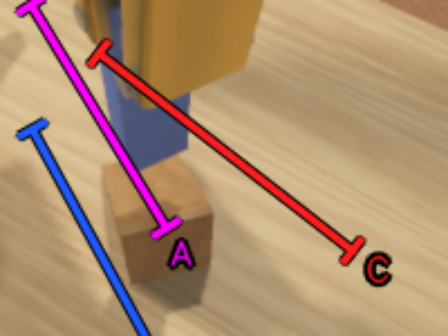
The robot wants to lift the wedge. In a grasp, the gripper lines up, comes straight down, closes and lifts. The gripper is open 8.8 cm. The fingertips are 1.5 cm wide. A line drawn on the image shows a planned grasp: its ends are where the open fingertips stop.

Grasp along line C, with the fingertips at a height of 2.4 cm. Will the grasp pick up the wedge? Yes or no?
No
